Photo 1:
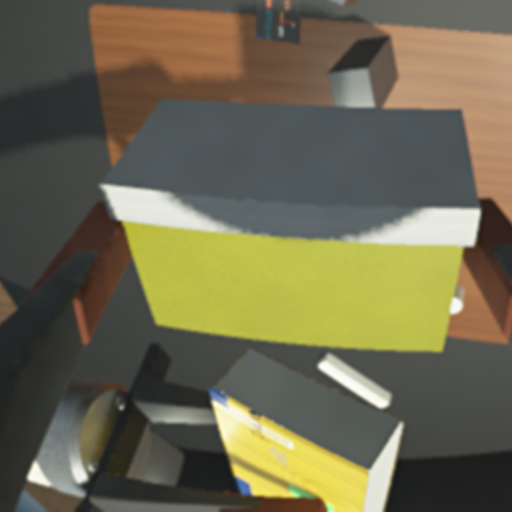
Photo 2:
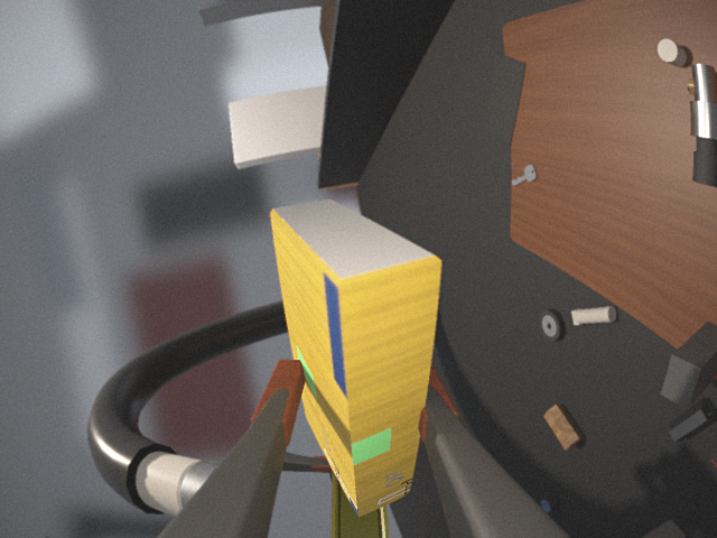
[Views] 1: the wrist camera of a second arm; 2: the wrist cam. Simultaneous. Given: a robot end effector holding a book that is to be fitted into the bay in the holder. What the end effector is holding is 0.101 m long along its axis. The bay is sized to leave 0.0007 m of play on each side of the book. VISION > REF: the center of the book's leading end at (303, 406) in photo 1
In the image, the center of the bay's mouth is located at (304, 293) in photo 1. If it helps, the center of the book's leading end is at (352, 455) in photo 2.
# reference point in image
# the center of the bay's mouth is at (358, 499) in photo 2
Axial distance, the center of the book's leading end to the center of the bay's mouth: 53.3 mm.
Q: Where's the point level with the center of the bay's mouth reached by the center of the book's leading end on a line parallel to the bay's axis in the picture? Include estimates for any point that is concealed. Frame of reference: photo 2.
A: (354, 503)

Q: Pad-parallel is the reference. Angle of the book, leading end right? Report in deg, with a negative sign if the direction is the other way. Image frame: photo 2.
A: 1

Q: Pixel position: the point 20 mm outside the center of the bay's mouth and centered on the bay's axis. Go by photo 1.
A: (307, 341)

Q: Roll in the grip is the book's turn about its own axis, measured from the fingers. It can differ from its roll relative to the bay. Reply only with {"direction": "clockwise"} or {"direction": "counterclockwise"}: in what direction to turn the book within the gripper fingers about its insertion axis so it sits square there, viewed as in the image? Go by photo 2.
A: {"direction": "clockwise"}

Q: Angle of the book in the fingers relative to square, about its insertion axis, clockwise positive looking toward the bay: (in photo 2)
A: -24°

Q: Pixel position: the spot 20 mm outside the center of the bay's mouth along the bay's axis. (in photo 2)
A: (358, 484)

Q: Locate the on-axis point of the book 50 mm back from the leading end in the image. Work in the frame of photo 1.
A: (307, 468)

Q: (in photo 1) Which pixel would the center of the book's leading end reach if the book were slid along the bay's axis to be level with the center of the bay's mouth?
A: (293, 300)

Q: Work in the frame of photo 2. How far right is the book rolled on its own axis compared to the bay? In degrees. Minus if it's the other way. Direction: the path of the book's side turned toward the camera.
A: 24

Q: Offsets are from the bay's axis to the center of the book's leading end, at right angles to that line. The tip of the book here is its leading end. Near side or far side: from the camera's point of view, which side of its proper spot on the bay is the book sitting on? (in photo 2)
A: Near side

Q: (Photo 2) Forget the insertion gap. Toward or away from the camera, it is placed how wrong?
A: Too much toward the camera

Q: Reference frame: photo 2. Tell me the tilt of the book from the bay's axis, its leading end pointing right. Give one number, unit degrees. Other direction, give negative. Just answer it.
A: 1

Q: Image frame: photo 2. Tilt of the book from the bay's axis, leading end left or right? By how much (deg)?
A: Right, 1 deg

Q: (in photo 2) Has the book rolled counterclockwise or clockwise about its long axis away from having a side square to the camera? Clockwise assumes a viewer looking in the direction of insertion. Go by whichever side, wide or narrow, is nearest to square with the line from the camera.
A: Counterclockwise

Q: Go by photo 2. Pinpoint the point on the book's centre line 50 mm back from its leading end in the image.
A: (345, 375)

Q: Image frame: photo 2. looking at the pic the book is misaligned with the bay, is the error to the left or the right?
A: to the left

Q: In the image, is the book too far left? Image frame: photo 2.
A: Yes

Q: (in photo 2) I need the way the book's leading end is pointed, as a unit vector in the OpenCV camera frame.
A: [0.03, 0.90, 0.43]

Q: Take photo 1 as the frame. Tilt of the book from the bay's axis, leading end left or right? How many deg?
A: Right, 1 deg
